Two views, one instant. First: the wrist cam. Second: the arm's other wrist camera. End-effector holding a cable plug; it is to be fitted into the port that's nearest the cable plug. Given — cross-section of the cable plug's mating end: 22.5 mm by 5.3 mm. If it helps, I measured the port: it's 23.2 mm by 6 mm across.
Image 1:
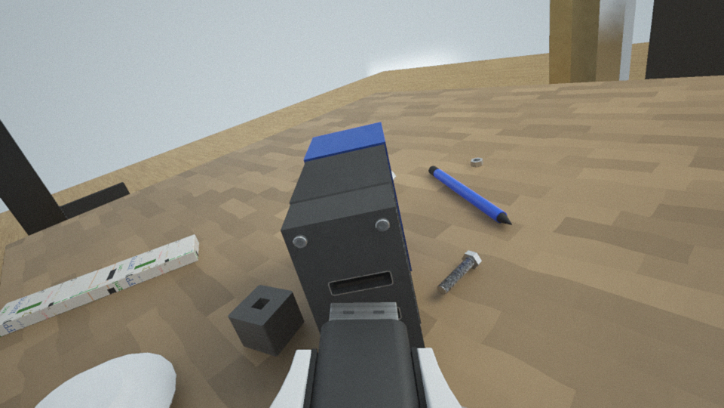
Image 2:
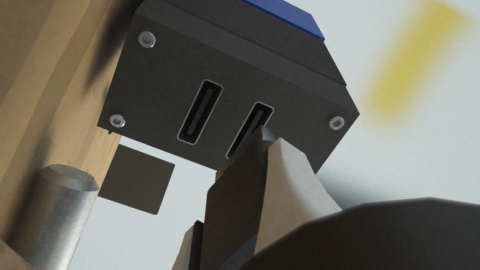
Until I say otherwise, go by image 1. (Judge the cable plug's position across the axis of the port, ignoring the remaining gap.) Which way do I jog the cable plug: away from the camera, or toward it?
toward
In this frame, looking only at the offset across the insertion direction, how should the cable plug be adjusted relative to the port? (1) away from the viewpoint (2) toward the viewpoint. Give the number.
2
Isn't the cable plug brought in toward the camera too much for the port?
No
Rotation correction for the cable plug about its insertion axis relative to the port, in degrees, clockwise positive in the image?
-12
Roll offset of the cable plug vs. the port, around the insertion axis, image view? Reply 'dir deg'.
cw 12
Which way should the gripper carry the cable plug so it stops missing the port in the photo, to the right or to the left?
It should carry it to the left.
